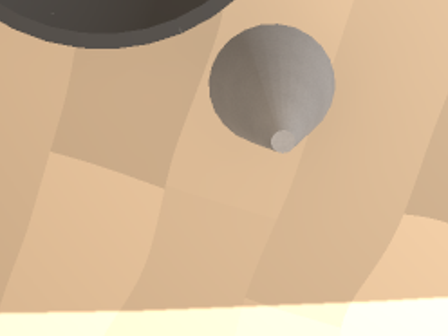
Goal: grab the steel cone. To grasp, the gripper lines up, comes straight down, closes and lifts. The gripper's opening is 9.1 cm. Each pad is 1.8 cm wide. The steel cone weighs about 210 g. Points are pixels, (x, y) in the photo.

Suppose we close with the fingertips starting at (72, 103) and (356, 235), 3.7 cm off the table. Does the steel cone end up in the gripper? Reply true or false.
false
